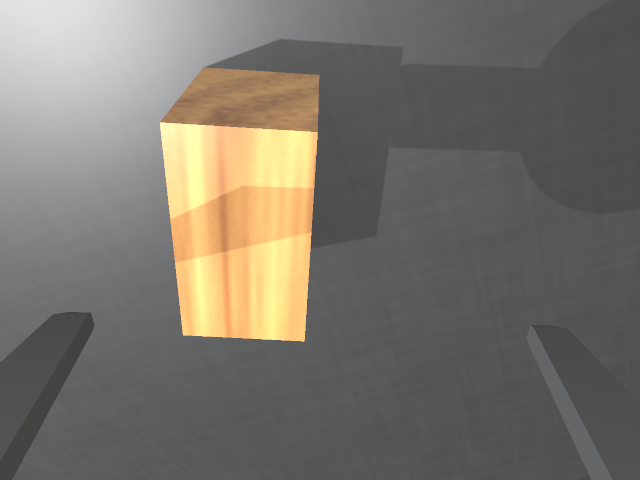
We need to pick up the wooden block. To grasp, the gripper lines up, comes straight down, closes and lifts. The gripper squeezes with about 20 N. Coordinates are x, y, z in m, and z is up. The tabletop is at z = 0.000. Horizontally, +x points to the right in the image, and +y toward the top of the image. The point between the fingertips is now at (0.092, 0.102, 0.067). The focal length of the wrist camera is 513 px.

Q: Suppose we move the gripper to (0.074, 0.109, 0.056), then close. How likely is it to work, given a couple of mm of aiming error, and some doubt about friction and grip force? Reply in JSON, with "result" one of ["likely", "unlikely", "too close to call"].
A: {"result": "unlikely"}
